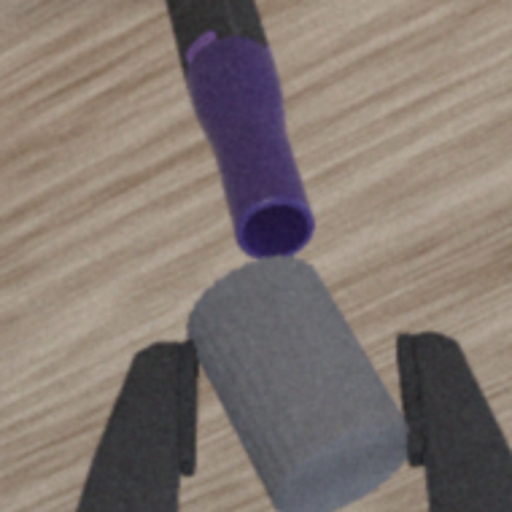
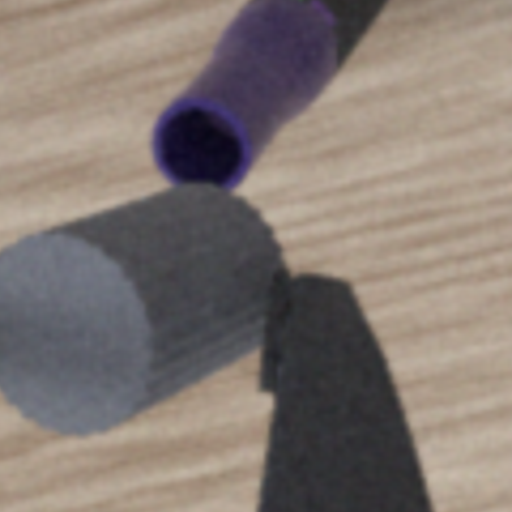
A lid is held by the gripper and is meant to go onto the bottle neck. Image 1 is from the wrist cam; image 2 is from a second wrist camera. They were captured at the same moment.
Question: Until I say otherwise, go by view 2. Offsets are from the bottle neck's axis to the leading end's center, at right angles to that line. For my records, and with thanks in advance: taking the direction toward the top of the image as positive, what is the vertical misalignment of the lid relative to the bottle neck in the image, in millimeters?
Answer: -6.0 mm
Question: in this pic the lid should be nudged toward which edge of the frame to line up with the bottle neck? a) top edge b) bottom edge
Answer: a
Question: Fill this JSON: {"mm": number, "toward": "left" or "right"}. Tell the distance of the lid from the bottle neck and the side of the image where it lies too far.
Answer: {"mm": 6.1, "toward": "right"}
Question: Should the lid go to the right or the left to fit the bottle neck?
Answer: It should go to the left.
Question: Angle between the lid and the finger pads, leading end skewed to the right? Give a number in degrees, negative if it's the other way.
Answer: +23
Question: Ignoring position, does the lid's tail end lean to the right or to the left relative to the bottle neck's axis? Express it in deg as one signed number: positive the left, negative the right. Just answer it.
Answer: +13
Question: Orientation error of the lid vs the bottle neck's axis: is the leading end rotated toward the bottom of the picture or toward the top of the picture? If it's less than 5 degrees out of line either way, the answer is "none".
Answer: Down
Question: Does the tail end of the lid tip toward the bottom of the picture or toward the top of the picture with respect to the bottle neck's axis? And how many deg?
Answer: Up, 10 degrees
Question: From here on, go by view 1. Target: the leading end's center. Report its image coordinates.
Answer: (253, 307)
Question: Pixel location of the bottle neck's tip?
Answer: (275, 231)
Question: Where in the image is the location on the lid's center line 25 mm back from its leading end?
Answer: (338, 461)
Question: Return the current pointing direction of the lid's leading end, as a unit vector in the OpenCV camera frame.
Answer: [-0.44, -0.80, 0.40]
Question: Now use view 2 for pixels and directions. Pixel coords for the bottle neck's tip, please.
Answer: (200, 149)
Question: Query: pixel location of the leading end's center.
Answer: (206, 273)
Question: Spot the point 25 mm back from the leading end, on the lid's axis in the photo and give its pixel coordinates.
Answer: (72, 331)
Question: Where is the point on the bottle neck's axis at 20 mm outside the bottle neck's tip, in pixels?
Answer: (146, 214)
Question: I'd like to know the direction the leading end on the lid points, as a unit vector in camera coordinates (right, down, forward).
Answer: [0.40, -0.26, 0.88]
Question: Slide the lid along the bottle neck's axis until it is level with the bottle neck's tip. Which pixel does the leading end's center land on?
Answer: (255, 203)
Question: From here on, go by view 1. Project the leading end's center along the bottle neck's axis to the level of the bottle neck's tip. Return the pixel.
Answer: (228, 207)
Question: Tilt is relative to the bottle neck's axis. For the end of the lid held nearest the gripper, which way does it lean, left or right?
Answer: right
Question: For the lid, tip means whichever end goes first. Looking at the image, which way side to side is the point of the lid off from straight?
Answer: Left
